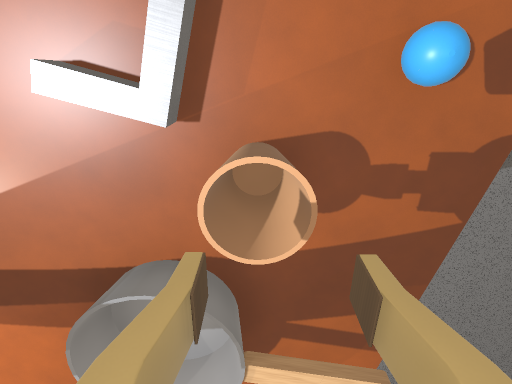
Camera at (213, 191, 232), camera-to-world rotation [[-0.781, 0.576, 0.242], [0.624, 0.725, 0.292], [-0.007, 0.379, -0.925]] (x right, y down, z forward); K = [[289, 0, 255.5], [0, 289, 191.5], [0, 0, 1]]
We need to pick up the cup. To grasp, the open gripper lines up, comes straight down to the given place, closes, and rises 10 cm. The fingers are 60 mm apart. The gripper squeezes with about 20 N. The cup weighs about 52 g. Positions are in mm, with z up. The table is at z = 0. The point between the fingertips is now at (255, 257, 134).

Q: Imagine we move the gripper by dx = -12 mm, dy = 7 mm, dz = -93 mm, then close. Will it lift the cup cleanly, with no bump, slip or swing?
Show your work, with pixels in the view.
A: Open fingertips: (248, 188) and (333, 189)
Their height above the table: 41 mm
Way in: clear.
The fingers overlap it by 41 mm from their tips.
Width at the pads: 8 mm
Once gripped, the pads press on it about 20° from head-on.
Weight: about 52 g
Center of mass: (257, 187), 30 mm horizontally from the middle of where it's gripped
The pads can hold that.
Answer: Yes

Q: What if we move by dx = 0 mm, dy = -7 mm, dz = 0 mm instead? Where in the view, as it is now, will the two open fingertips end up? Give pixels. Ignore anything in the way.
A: (195, 263) and (343, 265)

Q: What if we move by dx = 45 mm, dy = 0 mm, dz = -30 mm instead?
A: (154, 282) and (264, 283)
